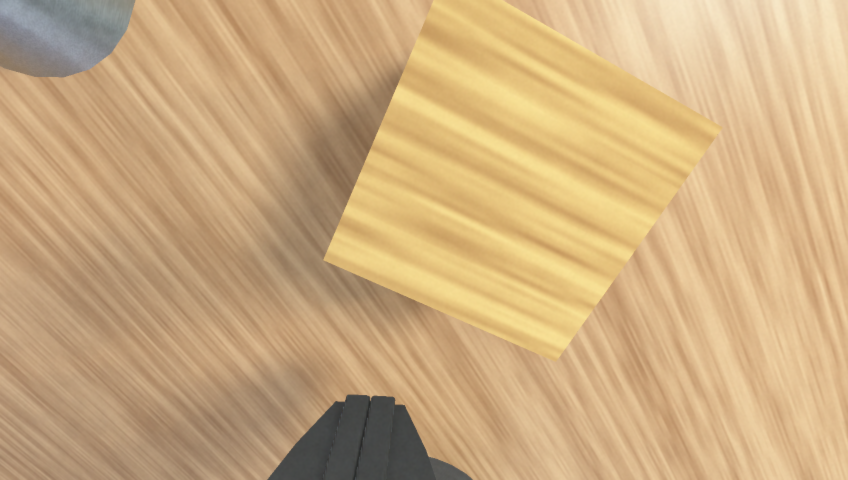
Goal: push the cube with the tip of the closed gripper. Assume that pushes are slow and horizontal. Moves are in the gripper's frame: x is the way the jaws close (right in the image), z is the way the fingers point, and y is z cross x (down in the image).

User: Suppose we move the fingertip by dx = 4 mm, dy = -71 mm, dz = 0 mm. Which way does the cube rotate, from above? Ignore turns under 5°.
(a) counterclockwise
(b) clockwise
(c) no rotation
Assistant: b
